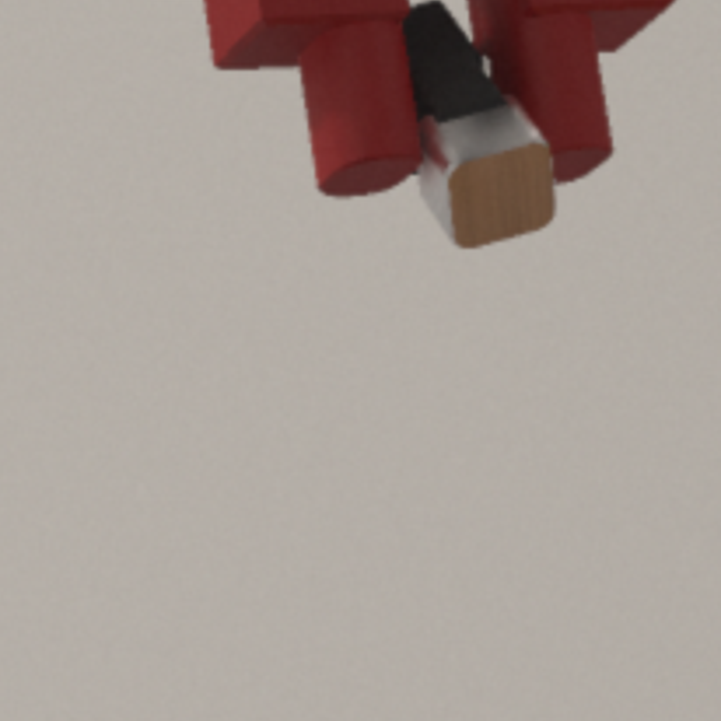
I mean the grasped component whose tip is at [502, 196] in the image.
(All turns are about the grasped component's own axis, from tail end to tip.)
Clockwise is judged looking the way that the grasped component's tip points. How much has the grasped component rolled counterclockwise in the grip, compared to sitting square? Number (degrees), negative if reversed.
-15
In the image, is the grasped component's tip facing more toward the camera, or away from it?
toward
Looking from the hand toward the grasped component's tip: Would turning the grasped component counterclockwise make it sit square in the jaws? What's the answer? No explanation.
yes
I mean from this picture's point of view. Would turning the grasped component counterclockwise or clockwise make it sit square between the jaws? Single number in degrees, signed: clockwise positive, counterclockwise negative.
15
